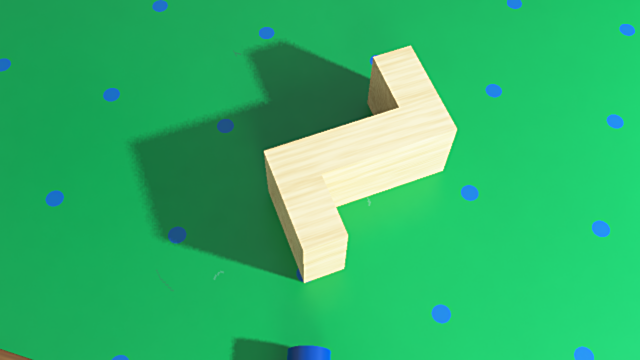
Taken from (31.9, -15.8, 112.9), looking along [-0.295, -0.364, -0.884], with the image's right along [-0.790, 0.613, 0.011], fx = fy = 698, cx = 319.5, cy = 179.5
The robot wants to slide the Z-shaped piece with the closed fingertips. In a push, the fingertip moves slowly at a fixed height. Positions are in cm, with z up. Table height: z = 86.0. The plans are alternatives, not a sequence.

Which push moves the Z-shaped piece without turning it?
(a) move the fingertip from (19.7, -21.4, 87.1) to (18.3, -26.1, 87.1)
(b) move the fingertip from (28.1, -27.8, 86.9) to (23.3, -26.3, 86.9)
(b)

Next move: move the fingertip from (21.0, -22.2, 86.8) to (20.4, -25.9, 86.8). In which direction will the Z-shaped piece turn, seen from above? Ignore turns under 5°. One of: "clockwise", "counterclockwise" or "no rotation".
counterclockwise

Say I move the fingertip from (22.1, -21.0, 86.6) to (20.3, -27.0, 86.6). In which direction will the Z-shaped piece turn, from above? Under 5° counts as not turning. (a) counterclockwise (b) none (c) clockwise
a

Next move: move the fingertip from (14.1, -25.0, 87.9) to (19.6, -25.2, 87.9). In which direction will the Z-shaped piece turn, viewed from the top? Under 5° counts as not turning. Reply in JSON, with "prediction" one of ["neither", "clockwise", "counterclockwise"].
{"prediction": "neither"}

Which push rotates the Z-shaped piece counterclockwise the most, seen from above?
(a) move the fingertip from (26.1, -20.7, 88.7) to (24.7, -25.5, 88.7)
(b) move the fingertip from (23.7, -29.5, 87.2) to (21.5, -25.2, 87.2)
(b)
